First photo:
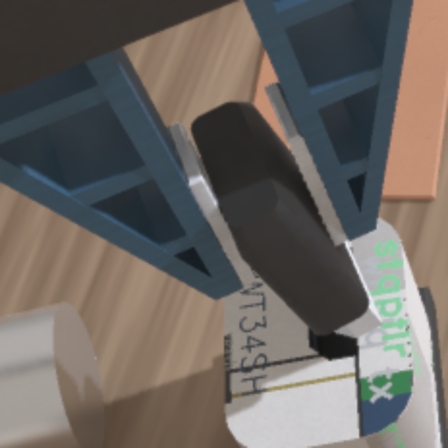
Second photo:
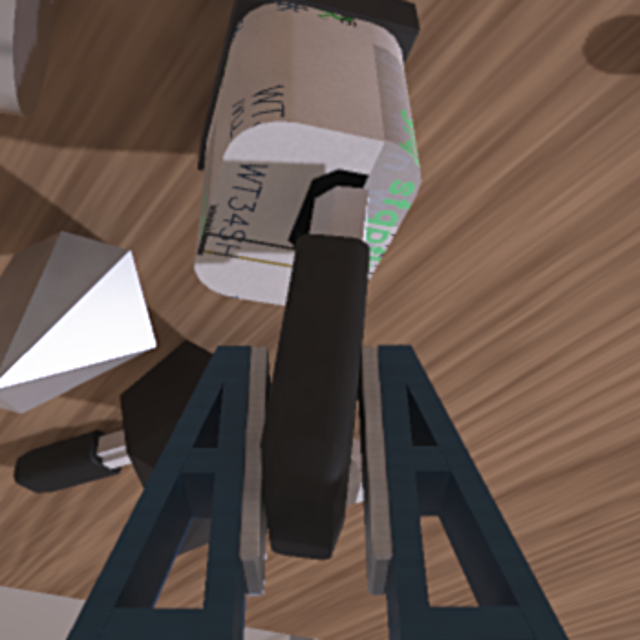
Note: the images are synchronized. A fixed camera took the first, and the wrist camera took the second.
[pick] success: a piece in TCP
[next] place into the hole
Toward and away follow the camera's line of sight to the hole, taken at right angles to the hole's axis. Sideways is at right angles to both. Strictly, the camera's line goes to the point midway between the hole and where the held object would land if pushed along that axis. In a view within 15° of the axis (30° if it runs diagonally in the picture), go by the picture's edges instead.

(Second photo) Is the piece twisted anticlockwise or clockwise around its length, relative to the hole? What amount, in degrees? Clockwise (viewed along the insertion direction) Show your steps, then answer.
Across its tip, its midline runs from [316, 228] to [365, 233]
Matched to the hole, that would run from [317, 224] to [364, 237]
So it's rolled about 17° anticlockwise
So: 17° anticlockwise

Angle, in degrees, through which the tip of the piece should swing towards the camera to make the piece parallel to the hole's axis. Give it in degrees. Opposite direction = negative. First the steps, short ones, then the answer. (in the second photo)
If it were straight, the piece would be seen about 48° from end-on
It's seen about 50° from end-on
Its rear end leans 50 - 48 = 2° further from the camera, so its tip points nearer to the camera
So: -2

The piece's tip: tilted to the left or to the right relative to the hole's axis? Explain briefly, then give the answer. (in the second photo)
Tip at [340, 231]
50 mm back along its center line: [300, 526]
If it were straight, that would be at [358, 524]
The difference has a component of 58.0 px to the left
At about 7.83 px/mm, that's 58.0 / 7.83 = 7.4 mm
Its rear end leans asin(7.4 / 50) = 9° that way, so its tip points to the right
So: Right

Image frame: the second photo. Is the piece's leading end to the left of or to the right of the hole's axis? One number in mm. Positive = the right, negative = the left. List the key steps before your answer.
Tip at [340, 231], hole at [323, 215]
Gap along the axis ≈ 4.0 mm
Pushed straight in, it lands at [339, 213]
Its miss has a component of 16.0 px to the right
Scale that way ≈ 5.82 px/mm
Offset = 16.0 / 5.82 = 2.7 mm
So: 2.7
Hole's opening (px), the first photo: [331, 304]
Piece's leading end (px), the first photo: [340, 286]
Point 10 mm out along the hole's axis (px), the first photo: [319, 278]
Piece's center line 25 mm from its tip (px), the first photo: [291, 230]
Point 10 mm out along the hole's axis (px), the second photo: [325, 260]
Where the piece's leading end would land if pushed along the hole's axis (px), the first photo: [344, 296]

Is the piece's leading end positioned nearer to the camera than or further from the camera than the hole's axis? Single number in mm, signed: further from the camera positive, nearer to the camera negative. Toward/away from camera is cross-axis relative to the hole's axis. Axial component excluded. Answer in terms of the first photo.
0.4
